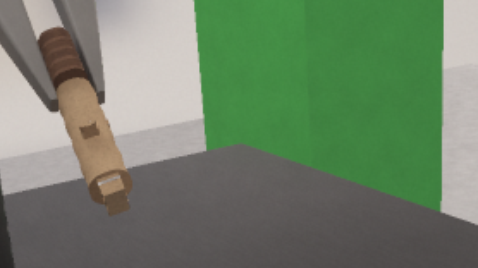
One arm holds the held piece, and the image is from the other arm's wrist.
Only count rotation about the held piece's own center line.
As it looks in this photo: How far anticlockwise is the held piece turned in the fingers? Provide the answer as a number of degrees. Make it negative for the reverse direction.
12
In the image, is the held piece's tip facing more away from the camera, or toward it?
Toward
